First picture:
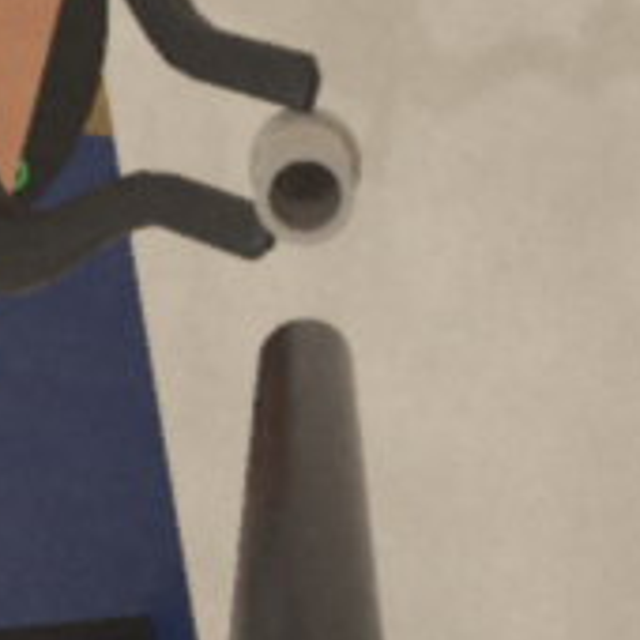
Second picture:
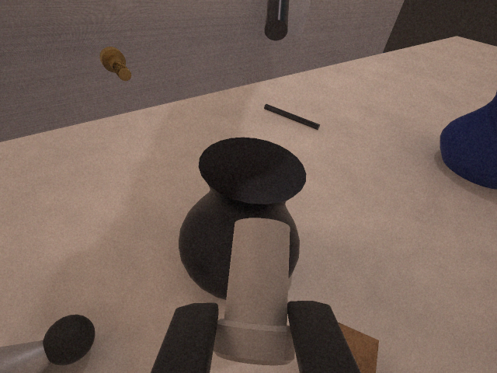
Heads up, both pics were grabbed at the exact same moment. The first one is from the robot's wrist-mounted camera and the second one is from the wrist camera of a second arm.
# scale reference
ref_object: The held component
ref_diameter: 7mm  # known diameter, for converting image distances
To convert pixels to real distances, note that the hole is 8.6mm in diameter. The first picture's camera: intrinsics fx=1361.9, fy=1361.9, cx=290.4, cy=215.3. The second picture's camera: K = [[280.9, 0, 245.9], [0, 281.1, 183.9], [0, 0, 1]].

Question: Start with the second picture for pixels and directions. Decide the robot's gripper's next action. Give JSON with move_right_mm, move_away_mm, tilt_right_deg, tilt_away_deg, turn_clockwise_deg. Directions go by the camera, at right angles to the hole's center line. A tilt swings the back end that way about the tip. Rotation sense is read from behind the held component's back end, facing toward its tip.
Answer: {"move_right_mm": 0.0, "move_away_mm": 0.0, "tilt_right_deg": 0, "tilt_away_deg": 0, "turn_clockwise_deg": 0}
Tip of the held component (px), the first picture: x=305, y=364
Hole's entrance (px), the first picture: x=305, y=196
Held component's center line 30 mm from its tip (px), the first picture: x=305, y=555
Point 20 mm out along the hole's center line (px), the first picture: x=305, y=236
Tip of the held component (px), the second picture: x=275, y=30
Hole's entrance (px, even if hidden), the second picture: x=262, y=226
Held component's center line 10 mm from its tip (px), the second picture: x=277, y=8
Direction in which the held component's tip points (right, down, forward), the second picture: [-0.09, 0.91, -0.40]
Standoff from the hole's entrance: 60 mm
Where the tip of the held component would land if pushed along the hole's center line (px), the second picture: x=262, y=226
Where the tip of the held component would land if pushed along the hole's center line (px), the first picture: x=305, y=196

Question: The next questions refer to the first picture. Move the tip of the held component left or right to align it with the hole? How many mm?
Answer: 0 mm
